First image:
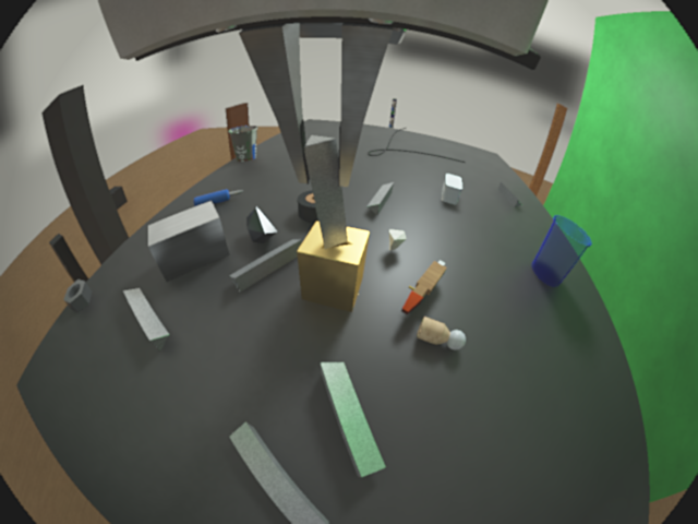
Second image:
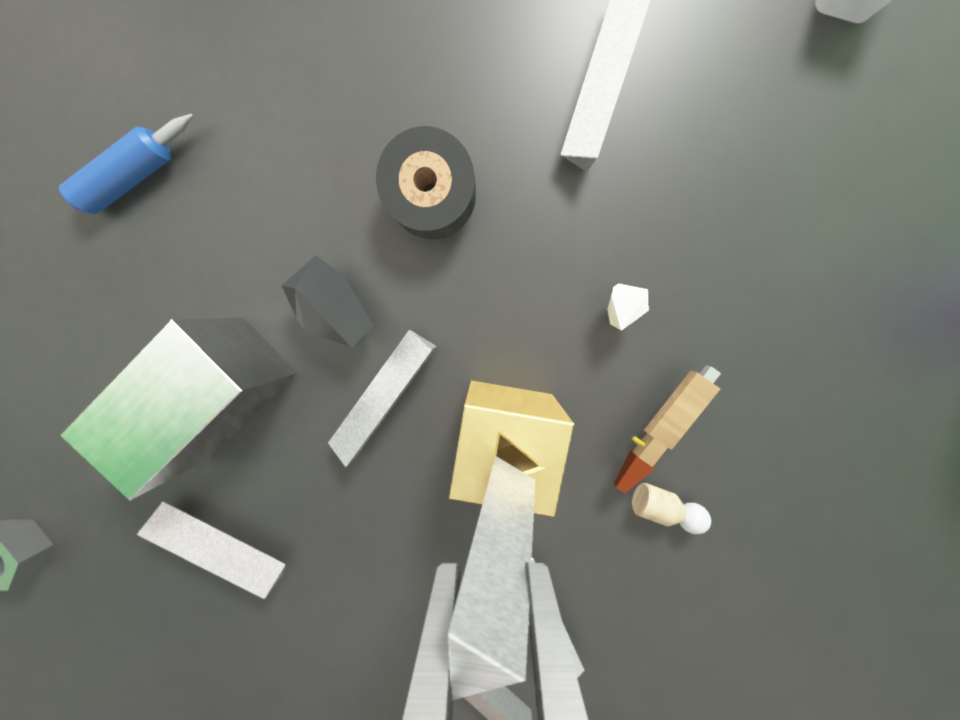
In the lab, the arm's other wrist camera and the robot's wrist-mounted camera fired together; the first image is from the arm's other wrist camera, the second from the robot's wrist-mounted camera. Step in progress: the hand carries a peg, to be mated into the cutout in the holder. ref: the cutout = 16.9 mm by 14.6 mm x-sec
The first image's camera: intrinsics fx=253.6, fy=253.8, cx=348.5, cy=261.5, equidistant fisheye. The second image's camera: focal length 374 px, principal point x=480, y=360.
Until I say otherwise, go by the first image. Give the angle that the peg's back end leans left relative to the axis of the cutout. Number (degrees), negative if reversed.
9
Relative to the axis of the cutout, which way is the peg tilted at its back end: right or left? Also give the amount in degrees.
Left, 9 degrees
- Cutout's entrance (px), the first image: x=335, y=240
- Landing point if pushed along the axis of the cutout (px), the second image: x=508, y=473
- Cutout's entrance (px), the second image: x=510, y=462
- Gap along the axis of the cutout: 2.5 mm
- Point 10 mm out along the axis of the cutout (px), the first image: x=336, y=226
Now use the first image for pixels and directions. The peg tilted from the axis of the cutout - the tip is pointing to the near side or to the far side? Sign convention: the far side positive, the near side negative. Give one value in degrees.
5
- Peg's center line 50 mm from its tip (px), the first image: x=320, y=160
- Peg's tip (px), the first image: x=333, y=241
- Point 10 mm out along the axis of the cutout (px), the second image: x=512, y=475
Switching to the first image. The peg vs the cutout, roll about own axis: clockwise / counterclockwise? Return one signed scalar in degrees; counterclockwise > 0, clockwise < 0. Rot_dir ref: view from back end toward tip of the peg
10
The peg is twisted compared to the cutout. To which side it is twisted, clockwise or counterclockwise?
Counterclockwise
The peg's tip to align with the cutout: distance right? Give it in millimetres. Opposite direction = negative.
1.0
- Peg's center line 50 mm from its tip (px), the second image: x=483, y=617
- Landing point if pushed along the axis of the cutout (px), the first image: x=333, y=244
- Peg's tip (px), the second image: x=508, y=477
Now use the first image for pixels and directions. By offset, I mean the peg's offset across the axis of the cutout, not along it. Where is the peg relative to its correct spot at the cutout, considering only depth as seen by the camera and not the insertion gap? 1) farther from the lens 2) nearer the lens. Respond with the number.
2
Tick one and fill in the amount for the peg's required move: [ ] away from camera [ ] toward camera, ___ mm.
Away from camera, 3.8 mm
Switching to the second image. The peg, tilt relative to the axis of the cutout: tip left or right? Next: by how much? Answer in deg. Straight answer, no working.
Right, 9 degrees
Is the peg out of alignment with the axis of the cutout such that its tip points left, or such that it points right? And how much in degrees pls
Right, 9 degrees
